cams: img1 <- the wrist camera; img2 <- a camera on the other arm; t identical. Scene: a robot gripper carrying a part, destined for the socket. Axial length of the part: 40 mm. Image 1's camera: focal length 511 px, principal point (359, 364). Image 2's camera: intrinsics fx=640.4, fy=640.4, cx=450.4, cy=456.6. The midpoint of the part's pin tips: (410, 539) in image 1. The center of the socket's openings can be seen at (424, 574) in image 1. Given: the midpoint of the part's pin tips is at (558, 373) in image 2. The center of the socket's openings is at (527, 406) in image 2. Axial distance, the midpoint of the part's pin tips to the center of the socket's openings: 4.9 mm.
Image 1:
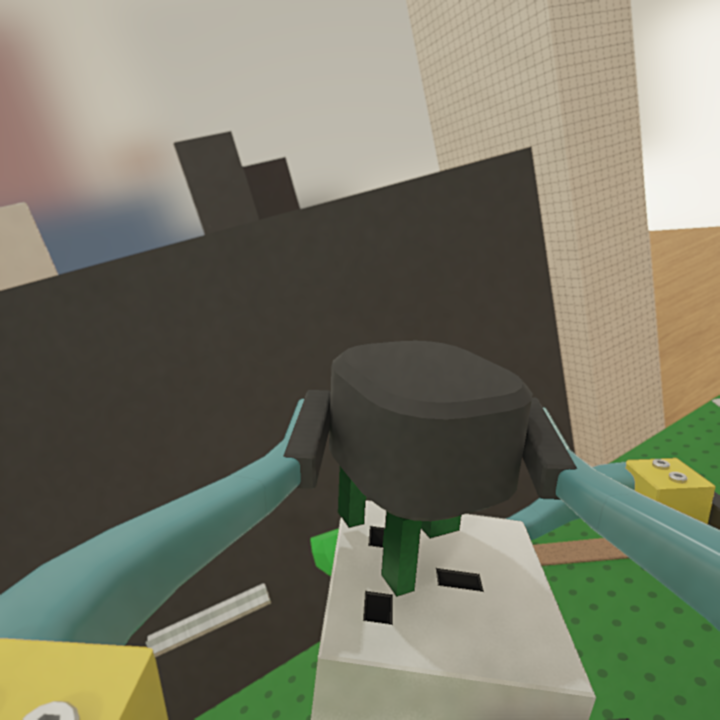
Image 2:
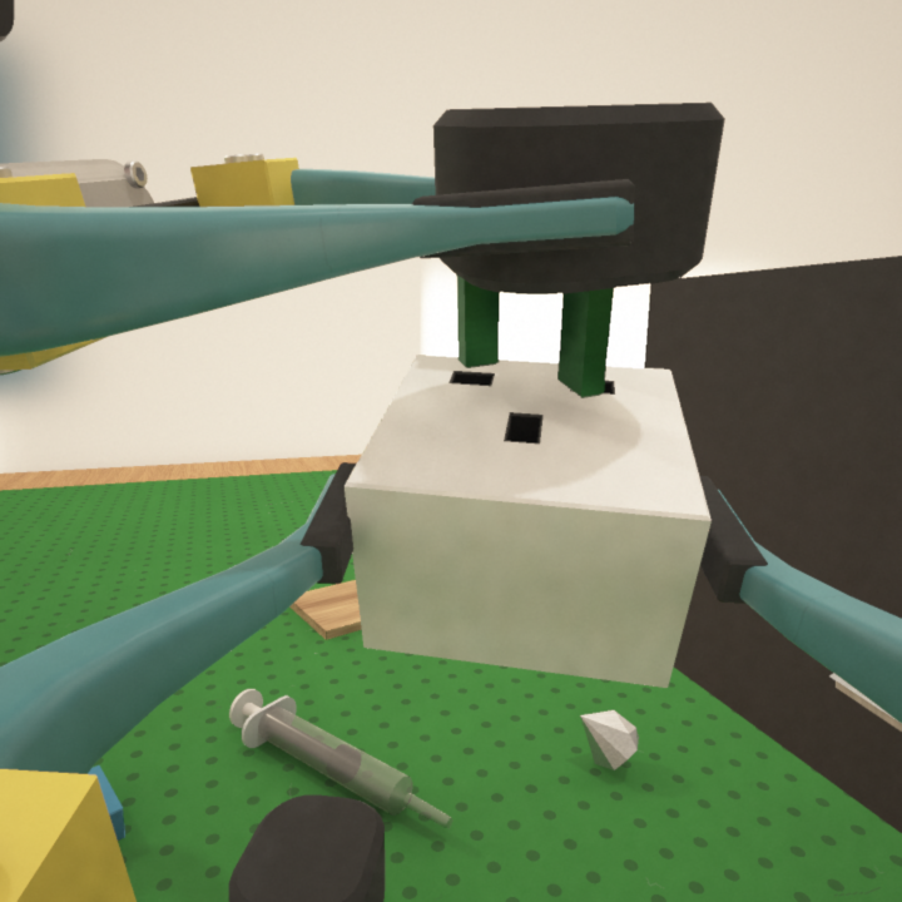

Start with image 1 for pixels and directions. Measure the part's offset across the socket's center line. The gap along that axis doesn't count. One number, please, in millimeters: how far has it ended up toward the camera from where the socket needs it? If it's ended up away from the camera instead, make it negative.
-4.1 mm

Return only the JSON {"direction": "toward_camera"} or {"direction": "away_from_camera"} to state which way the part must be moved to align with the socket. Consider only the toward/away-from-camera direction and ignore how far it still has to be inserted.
{"direction": "toward_camera"}

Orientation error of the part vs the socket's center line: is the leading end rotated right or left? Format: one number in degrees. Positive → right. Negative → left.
3.4

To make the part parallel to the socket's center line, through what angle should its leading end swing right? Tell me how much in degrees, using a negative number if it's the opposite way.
-3.4

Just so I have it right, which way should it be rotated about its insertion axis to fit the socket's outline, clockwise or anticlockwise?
Clockwise

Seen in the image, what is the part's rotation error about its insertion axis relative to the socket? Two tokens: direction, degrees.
anticlockwise 28.5

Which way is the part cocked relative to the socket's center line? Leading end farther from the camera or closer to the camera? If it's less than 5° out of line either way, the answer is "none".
none

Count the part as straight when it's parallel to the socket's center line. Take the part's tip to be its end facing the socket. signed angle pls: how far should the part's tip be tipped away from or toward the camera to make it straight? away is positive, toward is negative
-1.9°

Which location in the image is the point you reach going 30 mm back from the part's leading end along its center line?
(422, 413)

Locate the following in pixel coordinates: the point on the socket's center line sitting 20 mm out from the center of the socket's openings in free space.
(439, 492)

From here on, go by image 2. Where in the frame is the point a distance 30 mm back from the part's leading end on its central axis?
(569, 182)

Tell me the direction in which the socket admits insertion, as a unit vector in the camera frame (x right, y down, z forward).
[0.01, 0.84, 0.54]

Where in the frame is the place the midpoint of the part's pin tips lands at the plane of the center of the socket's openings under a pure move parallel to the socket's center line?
(556, 399)

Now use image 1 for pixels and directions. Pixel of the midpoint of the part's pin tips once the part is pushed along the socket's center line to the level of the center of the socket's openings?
(407, 558)

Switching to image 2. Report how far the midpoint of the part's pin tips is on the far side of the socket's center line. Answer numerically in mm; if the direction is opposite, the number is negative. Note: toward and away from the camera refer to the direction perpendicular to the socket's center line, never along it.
3.3
